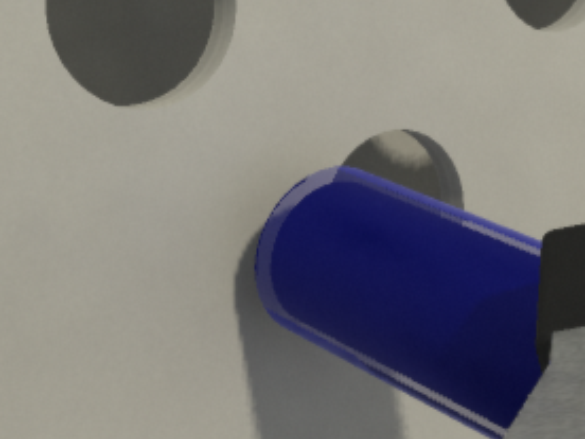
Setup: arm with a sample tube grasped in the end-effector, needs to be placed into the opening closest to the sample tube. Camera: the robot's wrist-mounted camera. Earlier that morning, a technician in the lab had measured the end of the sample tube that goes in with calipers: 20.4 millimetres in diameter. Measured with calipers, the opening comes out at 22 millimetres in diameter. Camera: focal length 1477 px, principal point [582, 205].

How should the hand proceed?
Tilt the sample tube's rear end 6 degrees up in the image and 4 degrees towards the camera, pivoting on its tip. Shift the sample tube 5.9 mm up in the image and 12.6 mm away from the camera. Then push it straight in.
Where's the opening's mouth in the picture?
[396, 217]
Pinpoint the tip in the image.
[324, 249]
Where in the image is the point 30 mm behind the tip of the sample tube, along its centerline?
[497, 329]
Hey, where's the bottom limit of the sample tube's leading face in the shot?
[298, 323]
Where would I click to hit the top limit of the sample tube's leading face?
[350, 174]
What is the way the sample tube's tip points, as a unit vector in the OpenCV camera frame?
[-0.71, -0.26, 0.65]
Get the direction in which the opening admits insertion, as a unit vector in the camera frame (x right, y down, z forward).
[-0.70, -0.14, 0.70]
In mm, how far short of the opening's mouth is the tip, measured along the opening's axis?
4.4 mm
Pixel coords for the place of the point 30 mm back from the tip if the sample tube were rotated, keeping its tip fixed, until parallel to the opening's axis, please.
[493, 296]
